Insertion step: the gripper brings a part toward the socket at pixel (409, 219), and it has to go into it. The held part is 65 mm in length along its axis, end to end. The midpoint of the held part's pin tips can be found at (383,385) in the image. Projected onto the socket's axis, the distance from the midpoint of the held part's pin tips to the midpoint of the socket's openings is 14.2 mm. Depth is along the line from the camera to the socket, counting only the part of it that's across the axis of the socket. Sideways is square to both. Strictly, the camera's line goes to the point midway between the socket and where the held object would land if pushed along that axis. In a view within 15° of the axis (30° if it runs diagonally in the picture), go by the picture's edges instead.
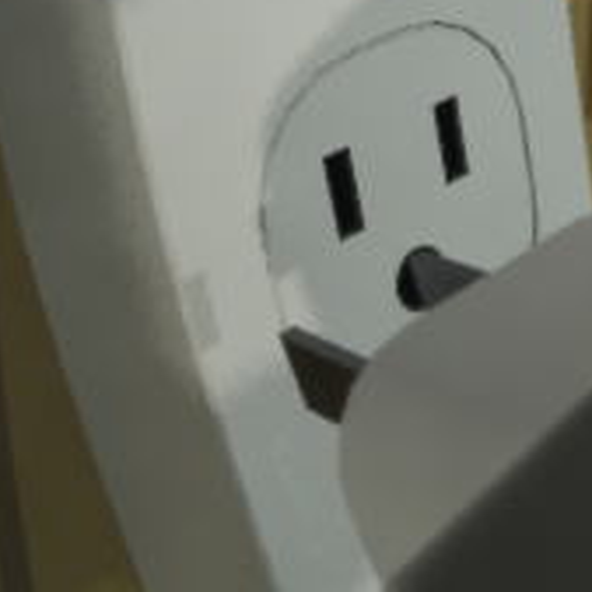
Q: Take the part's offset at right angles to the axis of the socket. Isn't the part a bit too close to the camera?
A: Yes
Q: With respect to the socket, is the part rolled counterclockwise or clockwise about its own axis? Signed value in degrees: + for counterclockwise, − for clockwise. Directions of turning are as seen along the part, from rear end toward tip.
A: 3
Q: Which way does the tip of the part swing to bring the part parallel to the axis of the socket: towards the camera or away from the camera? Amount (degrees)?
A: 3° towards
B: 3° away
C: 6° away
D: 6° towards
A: D
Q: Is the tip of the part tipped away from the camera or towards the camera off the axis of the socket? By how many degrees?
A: away, 6°
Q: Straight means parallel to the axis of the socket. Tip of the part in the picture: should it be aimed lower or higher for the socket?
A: higher
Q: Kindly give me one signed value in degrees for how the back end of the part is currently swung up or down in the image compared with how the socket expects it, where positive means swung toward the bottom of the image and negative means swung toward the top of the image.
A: -2°
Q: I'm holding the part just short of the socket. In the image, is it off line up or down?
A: down
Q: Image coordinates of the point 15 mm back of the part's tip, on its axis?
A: (511,440)
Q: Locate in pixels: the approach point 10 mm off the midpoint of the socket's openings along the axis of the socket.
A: (487,250)
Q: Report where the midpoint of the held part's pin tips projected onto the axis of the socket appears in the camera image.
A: (523,264)
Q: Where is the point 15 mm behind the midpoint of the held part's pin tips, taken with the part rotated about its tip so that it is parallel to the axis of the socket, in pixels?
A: (525,453)
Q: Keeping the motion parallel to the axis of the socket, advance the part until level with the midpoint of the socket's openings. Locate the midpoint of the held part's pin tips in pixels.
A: (272,327)
